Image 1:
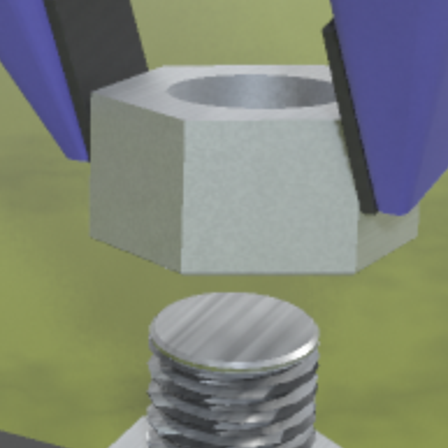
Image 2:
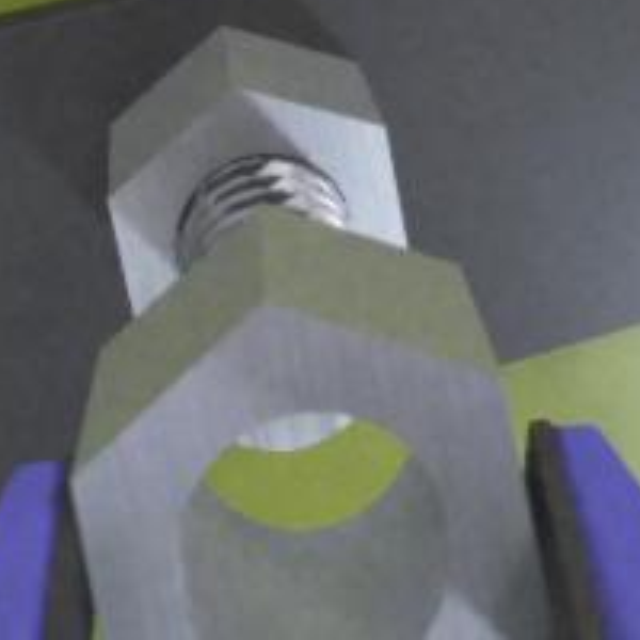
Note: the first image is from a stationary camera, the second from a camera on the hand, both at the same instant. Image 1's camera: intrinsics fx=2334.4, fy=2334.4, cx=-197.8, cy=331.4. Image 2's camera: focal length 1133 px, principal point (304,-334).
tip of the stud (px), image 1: (234,326)
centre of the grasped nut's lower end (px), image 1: (252,238)
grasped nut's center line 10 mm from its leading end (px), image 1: (255,152)
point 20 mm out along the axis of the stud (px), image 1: (239,165)
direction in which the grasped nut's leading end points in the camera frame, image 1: [0.02, 0.96, 0.29]
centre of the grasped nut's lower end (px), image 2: (302,410)
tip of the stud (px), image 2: (288,363)
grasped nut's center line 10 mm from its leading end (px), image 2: (308,489)
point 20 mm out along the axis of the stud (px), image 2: (322,542)
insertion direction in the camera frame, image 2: [-0.15, -0.10, 0.98]
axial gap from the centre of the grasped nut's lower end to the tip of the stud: 10 mm
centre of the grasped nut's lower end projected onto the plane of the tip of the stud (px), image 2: (287,333)
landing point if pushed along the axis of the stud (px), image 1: (249,316)

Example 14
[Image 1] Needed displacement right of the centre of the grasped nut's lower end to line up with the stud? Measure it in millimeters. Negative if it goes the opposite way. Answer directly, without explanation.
-2

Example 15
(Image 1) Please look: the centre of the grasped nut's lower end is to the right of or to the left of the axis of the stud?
right

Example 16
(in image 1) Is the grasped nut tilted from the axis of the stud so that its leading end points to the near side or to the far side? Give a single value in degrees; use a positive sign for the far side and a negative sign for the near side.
-10

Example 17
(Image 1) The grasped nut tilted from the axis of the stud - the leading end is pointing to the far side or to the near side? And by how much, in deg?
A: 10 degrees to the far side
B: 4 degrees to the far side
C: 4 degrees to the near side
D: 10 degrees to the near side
D

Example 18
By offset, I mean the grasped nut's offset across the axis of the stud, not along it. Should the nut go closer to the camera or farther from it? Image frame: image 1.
Closer
